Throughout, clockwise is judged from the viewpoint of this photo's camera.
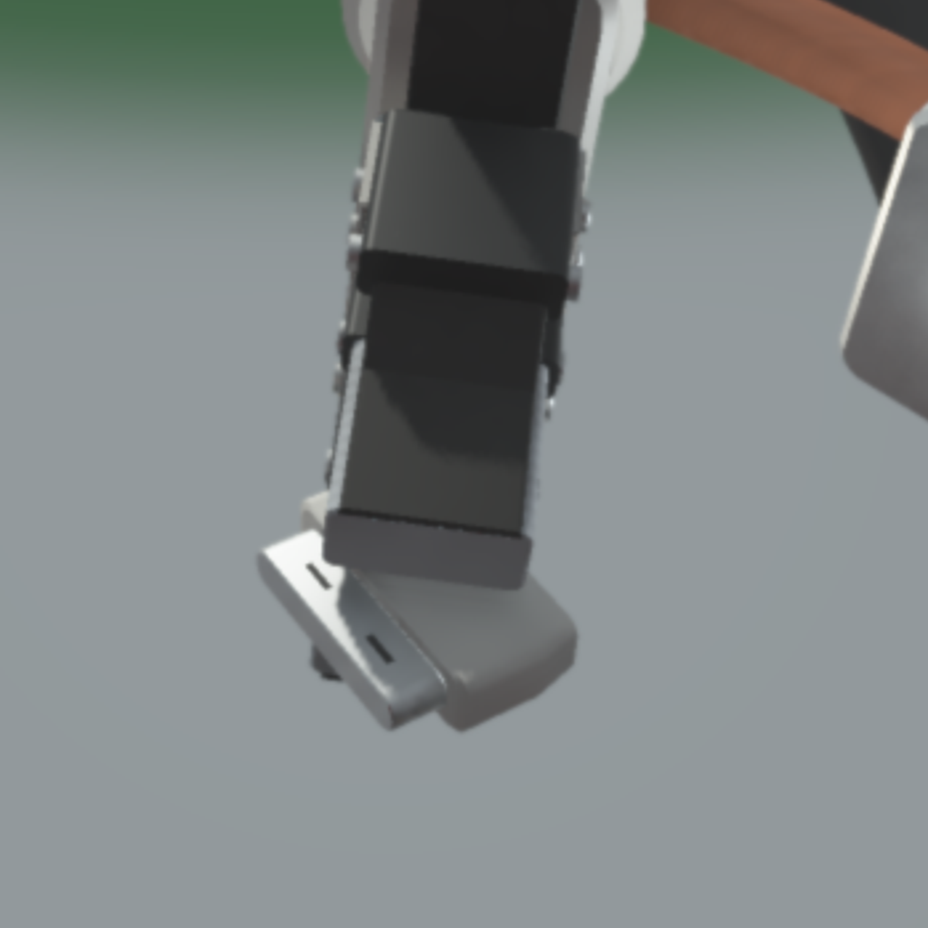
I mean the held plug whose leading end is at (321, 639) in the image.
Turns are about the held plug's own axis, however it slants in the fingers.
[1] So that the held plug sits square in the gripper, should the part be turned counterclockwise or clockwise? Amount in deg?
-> clockwise, 6°
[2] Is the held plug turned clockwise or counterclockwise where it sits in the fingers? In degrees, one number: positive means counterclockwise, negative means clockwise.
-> 6
